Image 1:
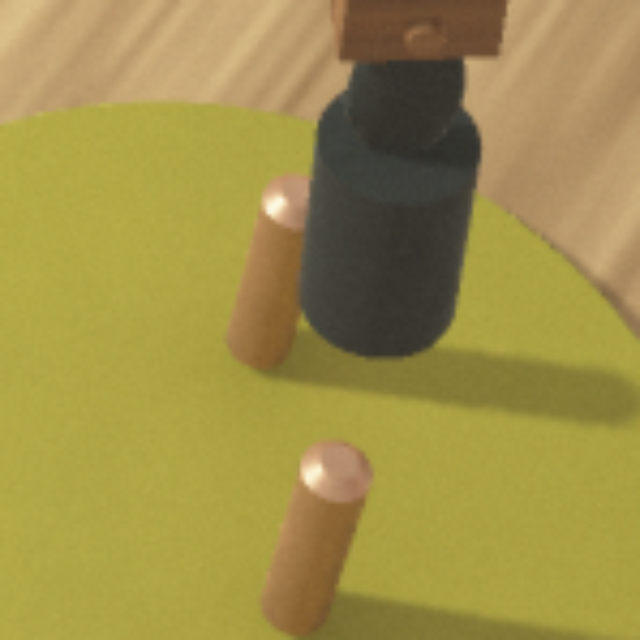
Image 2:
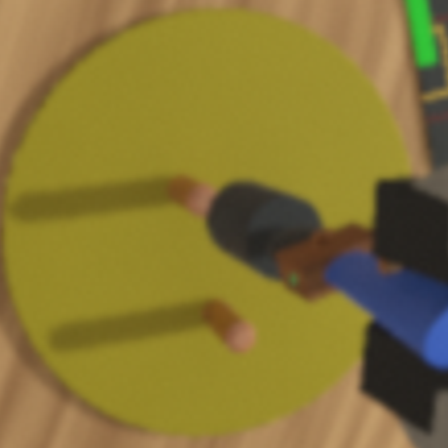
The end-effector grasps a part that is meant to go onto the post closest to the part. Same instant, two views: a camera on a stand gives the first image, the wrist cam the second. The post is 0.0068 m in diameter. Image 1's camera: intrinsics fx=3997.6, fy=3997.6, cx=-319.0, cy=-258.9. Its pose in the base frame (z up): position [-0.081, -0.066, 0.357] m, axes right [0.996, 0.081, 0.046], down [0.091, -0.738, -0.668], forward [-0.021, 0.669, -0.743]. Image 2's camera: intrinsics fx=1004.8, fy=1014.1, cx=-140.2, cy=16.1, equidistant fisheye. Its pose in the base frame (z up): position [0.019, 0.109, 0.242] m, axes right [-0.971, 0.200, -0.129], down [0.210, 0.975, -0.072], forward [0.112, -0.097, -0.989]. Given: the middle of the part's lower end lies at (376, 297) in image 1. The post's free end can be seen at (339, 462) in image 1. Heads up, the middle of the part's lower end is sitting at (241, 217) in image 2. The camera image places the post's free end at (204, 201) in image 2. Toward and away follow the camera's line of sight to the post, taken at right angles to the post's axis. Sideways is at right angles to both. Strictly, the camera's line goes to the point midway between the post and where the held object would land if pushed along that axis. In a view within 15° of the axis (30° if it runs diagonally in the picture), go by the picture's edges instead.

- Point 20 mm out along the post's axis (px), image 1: (376, 344)
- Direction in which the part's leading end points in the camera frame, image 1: [0.03, 0.71, 0.70]
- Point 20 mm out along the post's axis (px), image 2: (226, 213)
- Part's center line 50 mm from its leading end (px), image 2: (360, 274)
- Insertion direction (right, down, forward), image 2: [0.13, 0.07, 0.99]
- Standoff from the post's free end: 26.7 mm
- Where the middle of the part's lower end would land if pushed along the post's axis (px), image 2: (210, 202)
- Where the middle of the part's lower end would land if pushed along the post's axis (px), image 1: (326, 458)

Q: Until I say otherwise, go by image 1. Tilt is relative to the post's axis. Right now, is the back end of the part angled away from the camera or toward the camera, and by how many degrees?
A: Away from the camera, 1.7 degrees

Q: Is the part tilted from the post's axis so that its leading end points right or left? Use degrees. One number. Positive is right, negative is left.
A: +5.5

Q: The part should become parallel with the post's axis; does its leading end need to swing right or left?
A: Left

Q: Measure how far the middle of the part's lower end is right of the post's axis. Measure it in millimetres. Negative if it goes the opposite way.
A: -1.2

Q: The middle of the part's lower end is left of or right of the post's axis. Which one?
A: Left
